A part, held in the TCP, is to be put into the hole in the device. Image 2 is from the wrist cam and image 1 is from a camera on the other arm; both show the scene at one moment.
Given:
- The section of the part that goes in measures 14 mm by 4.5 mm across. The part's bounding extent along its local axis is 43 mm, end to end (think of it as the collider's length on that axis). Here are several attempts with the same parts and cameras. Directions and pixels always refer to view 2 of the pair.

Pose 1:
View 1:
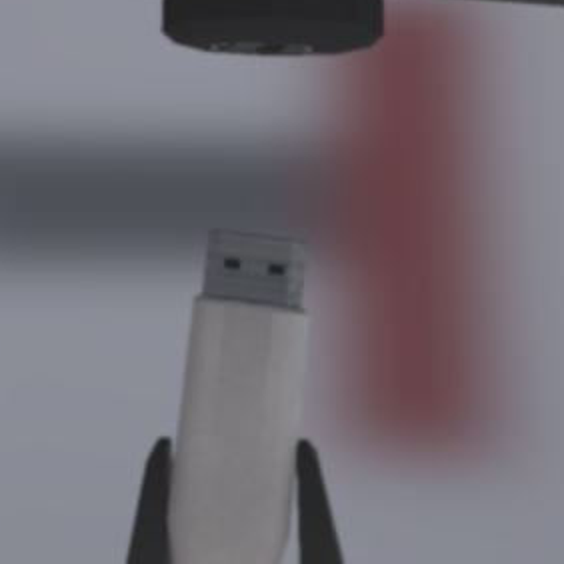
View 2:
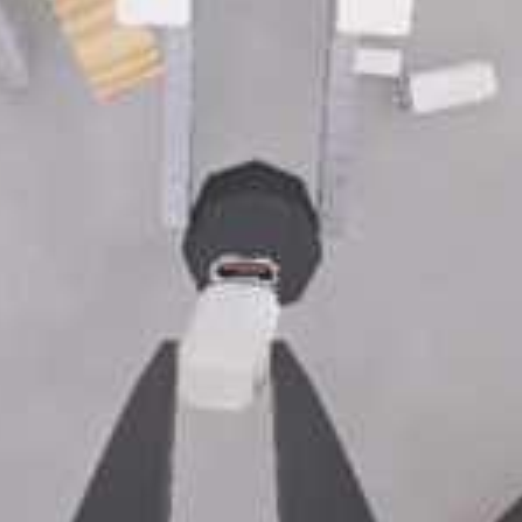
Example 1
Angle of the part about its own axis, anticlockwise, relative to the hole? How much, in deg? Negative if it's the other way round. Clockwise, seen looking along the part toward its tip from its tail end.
2

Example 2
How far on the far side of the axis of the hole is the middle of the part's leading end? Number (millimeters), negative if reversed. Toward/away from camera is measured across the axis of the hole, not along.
-10

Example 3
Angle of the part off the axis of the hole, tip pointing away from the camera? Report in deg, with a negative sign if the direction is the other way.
5

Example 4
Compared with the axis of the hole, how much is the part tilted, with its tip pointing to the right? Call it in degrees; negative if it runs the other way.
5
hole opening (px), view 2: (245, 269)
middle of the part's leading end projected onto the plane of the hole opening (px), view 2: (246, 233)
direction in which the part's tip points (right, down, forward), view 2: [0.13, -0.33, 0.94]

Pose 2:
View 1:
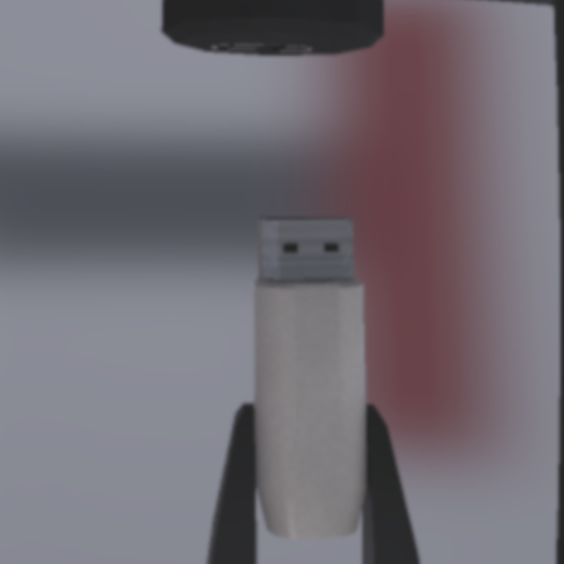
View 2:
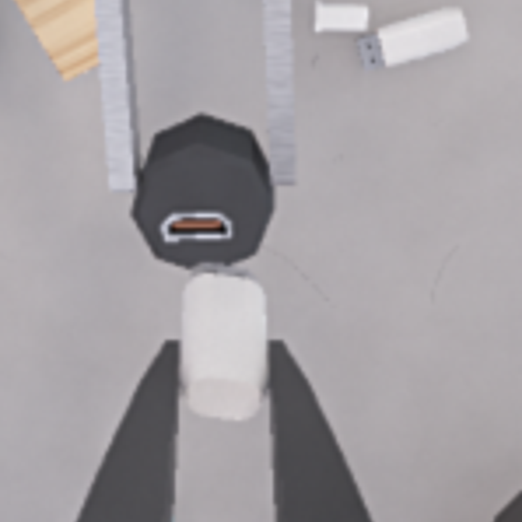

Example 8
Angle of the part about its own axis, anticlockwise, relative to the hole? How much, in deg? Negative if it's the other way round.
-12

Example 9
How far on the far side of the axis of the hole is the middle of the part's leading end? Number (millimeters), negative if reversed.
-2

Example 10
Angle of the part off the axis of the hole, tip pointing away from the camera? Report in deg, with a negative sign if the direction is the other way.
-2

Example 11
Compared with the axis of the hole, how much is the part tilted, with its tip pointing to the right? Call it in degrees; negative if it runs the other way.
-2

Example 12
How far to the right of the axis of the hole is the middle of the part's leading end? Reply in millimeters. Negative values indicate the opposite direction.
7
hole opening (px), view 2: (196, 226)
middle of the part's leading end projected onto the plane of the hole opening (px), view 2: (226, 222)
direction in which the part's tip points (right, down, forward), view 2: [0.00, -0.45, 0.89]
